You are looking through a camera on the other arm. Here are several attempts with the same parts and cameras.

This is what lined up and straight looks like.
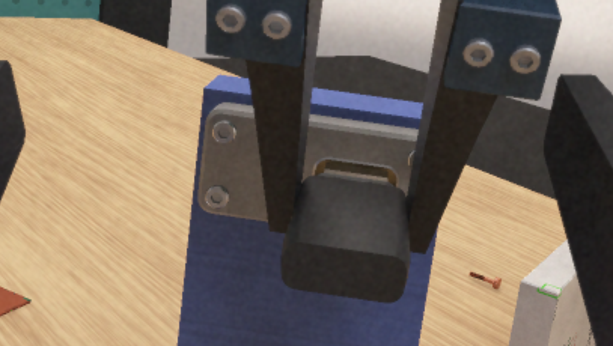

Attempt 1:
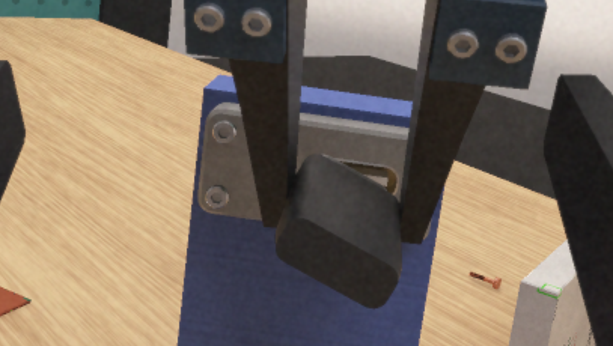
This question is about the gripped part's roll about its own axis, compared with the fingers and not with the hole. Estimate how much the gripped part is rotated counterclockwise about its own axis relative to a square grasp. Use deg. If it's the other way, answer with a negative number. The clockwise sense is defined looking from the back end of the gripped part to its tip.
-24

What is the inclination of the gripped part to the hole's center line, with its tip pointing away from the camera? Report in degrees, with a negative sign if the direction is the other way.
0

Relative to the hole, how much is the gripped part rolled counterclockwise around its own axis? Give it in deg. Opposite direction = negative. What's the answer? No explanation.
-22

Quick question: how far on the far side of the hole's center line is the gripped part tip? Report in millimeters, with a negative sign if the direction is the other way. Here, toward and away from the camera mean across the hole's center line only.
-2.5

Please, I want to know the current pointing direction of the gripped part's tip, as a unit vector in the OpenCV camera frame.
[0.06, -0.18, 0.98]

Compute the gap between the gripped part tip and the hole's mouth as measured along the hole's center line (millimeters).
12.6 mm

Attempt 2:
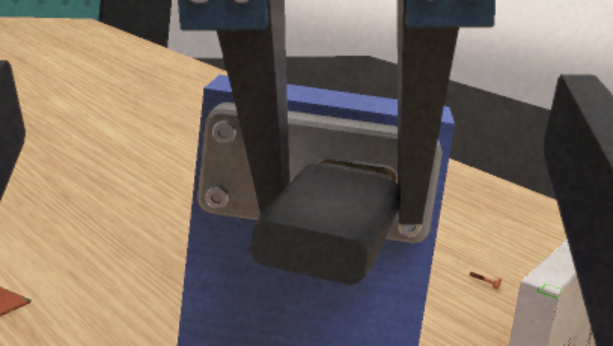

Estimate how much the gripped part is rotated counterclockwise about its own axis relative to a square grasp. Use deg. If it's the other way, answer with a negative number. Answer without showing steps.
-9

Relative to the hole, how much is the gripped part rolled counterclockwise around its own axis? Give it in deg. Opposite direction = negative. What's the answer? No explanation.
-1

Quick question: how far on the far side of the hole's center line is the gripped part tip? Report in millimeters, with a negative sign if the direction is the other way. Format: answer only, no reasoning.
-0.1

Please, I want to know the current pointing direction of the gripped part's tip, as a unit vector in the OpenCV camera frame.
[0.21, -0.16, 0.96]

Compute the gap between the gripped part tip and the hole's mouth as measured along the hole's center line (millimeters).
3.7 mm

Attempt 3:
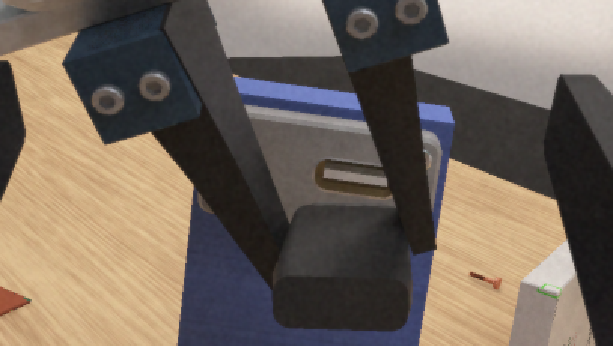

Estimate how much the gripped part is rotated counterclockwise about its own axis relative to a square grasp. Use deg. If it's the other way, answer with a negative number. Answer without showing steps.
-18

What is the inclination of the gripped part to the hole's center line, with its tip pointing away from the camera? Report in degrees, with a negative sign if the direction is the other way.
3

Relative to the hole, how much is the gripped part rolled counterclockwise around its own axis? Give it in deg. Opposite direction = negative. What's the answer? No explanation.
7

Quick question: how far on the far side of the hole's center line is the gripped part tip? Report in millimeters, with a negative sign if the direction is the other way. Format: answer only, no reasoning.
1.9

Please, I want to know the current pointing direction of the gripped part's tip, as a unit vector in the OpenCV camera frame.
[0.05, -0.13, 0.99]

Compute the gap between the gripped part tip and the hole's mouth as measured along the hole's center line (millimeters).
24.1 mm

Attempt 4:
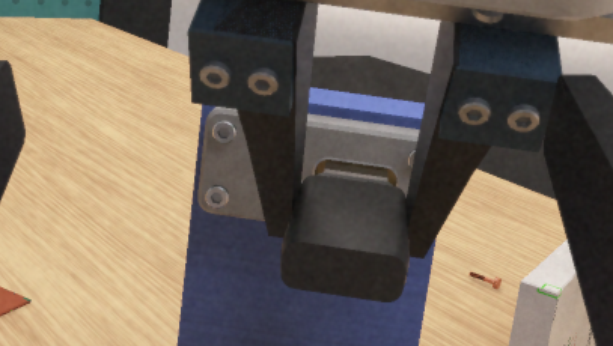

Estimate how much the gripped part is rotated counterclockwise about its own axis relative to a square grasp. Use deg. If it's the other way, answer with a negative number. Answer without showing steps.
0

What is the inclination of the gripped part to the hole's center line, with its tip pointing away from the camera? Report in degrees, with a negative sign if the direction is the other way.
0

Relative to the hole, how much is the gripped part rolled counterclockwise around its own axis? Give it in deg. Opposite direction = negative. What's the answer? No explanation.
0

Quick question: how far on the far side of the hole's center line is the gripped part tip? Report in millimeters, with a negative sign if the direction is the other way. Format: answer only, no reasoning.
0.0

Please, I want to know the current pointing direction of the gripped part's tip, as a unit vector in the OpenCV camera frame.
[0.06, -0.18, 0.98]

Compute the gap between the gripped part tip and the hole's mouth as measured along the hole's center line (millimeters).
10.2 mm

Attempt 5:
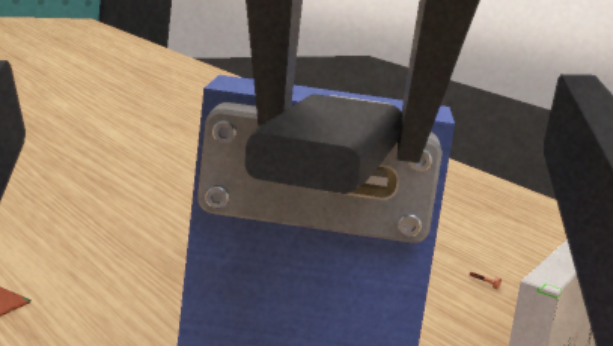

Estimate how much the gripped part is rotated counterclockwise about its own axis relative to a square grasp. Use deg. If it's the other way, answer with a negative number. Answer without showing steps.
3

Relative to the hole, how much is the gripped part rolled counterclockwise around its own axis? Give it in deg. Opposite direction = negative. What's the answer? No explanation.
3

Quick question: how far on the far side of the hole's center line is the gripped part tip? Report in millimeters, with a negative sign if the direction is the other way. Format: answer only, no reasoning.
-17.5

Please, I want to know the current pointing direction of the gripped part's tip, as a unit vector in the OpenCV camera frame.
[0.25, -0.16, 0.95]

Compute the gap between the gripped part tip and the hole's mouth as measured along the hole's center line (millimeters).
2.1 mm

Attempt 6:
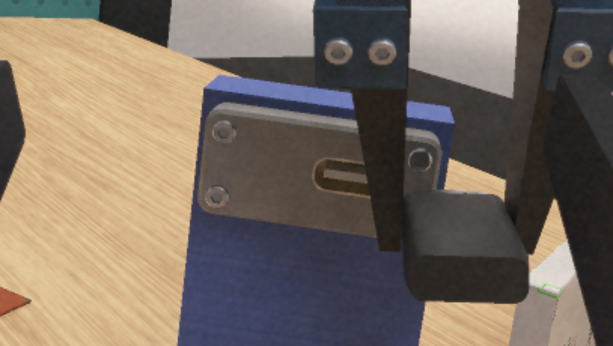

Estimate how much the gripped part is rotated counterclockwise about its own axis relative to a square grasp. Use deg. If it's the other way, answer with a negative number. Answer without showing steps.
0

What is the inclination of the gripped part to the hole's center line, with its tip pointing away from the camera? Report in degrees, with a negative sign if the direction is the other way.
2

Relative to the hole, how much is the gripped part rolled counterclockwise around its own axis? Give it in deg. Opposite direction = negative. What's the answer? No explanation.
7

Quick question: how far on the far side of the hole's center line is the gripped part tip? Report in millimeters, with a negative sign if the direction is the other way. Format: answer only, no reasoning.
6.7

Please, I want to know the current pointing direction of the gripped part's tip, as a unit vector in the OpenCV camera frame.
[0.06, -0.15, 0.99]

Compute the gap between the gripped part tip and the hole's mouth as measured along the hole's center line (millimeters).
3.7 mm

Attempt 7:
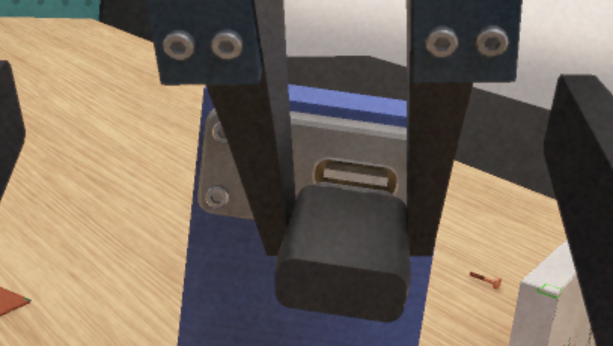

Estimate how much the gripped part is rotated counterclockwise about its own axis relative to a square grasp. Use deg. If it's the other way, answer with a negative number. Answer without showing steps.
-9

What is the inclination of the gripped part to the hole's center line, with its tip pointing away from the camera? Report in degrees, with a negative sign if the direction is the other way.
0

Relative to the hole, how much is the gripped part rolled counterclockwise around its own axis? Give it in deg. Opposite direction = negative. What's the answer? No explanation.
0

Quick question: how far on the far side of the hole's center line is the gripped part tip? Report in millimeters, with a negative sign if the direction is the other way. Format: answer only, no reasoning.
0.0

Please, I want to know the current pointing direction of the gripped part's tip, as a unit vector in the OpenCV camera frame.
[0.06, -0.18, 0.98]

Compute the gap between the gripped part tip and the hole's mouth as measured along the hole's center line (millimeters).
17.9 mm
